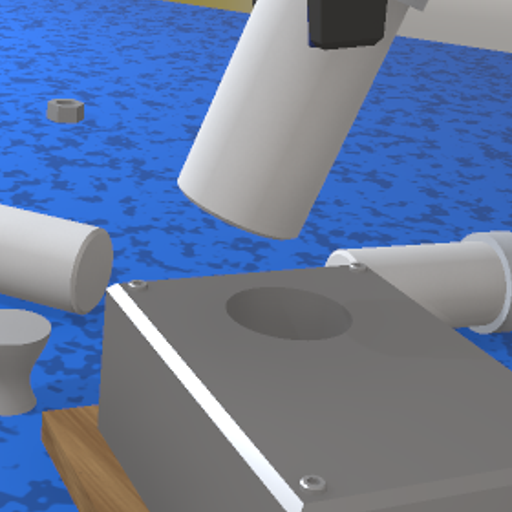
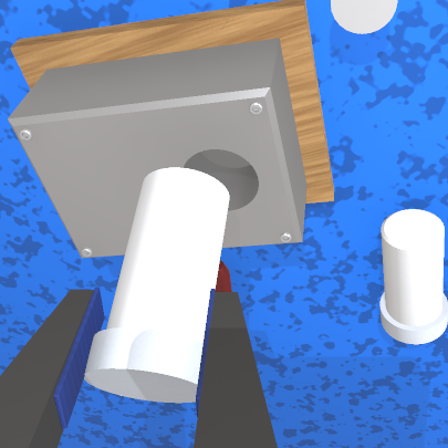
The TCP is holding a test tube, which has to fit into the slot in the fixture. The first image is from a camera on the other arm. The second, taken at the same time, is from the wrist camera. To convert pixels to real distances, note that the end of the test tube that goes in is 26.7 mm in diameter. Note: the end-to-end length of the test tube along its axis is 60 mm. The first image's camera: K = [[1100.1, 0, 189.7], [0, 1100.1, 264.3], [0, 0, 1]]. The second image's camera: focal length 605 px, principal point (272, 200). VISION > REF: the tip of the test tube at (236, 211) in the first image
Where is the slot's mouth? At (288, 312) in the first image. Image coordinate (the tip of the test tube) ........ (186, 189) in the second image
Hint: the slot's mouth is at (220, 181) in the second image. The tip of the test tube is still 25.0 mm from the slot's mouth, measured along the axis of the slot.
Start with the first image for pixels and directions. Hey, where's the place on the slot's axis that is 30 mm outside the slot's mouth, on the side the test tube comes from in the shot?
(306, 180)
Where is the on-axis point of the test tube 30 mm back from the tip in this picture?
(300, 73)
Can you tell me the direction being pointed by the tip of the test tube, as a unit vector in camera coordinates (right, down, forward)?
[-0.40, 0.87, 0.29]
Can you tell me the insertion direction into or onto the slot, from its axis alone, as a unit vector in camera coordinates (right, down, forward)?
[-0.09, 0.92, 0.37]
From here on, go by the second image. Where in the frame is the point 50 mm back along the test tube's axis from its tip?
(154, 349)
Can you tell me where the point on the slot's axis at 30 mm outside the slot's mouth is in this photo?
(205, 239)
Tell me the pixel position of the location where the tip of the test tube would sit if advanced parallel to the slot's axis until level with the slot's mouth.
(201, 143)
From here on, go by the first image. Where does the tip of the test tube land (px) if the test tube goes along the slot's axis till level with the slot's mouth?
(224, 324)
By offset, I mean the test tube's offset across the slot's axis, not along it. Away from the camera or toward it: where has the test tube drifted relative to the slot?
Toward it
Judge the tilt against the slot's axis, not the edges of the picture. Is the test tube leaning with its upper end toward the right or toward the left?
Its upper end is leaning toward the right.
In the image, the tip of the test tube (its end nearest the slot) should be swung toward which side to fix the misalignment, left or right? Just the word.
right
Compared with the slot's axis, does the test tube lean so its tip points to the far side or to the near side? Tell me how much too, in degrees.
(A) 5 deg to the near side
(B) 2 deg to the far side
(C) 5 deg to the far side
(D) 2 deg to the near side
A
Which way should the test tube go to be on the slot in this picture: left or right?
right
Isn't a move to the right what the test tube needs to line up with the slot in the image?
Yes
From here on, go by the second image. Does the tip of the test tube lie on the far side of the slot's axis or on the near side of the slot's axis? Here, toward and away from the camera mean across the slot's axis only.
near side
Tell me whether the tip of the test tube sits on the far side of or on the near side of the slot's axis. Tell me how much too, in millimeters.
near side, 13.7 mm
